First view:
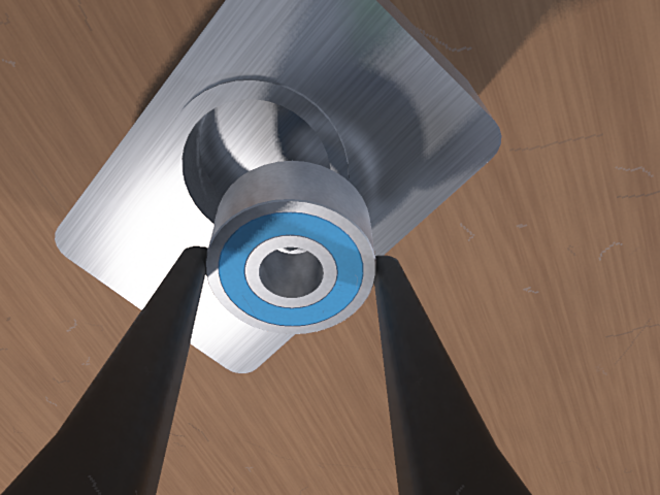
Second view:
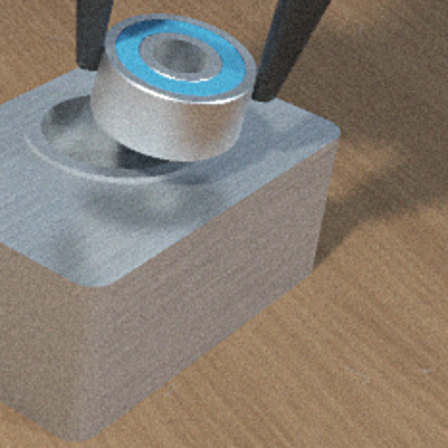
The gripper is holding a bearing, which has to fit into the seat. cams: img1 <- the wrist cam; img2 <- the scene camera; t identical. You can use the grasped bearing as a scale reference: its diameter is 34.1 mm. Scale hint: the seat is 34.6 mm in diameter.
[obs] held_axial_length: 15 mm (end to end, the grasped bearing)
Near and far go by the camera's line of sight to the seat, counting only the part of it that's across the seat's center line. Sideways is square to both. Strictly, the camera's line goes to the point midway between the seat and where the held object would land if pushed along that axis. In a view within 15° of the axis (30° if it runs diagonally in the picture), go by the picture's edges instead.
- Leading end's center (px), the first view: (293, 230)
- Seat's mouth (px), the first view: (255, 174)
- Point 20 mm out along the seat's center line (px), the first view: (237, 211)
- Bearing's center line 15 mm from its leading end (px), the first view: (291, 271)
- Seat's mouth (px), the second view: (115, 130)
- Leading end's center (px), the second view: (165, 113)
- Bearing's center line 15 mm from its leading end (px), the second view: (180, 58)
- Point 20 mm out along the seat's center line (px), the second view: (124, 52)
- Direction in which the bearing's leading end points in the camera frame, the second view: [-0.16, 0.77, 0.62]
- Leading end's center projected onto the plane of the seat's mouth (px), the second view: (160, 151)
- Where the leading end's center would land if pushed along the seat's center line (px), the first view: (298, 211)

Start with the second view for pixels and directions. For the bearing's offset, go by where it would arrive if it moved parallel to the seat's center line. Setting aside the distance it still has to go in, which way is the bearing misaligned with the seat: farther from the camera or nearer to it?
Nearer

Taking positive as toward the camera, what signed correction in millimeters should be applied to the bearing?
-8 mm

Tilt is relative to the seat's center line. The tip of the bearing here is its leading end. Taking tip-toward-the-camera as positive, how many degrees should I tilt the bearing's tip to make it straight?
6 degrees

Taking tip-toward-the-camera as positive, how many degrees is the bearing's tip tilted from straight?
-6 degrees

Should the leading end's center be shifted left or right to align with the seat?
Left

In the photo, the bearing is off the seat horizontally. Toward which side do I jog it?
The left side

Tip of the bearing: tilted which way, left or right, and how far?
6° to the left

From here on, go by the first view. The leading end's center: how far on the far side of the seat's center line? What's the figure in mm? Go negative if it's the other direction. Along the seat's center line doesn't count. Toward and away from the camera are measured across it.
+5

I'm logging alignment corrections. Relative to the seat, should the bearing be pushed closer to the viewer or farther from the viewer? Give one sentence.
It should be pushed closer to the viewer.
